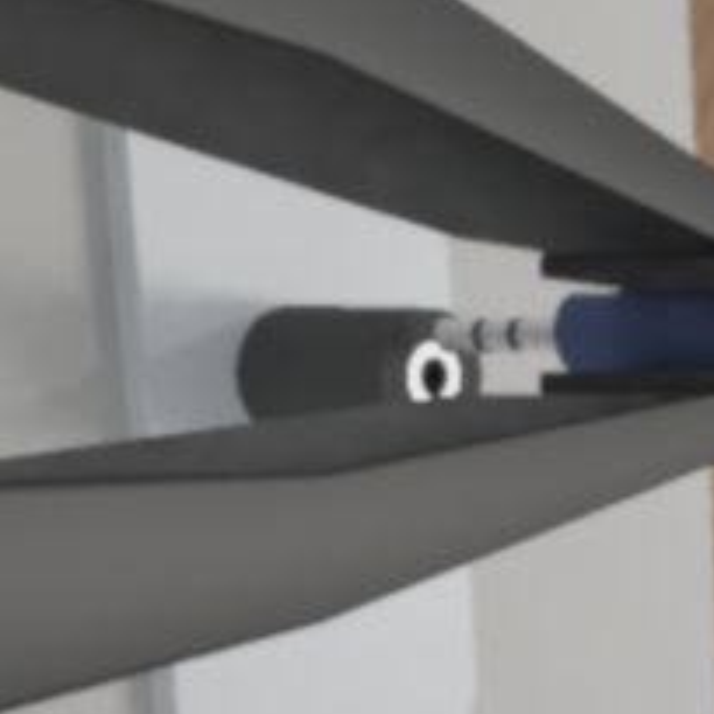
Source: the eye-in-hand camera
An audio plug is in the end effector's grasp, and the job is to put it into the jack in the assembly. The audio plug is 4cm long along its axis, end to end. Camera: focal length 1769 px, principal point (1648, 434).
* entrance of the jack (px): (433, 376)
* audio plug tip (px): (441, 335)
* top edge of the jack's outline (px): (433, 355)
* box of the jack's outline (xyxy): [418, 355, 448, 397]
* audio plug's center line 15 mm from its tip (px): (589, 334)
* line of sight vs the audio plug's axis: 56°
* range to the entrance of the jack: 22.0 cm
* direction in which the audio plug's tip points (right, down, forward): [-1.00, 0.01, 0.00]
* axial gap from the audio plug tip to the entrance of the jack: 0.22 cm
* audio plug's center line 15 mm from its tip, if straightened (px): (584, 339)
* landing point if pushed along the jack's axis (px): (420, 335)
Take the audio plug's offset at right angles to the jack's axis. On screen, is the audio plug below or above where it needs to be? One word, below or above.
above
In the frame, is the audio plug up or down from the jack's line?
It's up from the line in the frame.
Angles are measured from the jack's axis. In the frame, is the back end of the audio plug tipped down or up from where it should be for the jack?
up
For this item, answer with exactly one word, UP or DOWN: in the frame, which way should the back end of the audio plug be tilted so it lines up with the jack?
DOWN
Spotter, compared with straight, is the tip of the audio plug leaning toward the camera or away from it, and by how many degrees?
Toward the camera, 3°
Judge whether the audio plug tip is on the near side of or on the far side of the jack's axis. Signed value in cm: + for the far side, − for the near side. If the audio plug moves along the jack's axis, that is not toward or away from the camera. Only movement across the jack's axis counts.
-0.19
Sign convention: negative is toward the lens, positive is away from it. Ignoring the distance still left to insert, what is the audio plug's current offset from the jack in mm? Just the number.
-1.9
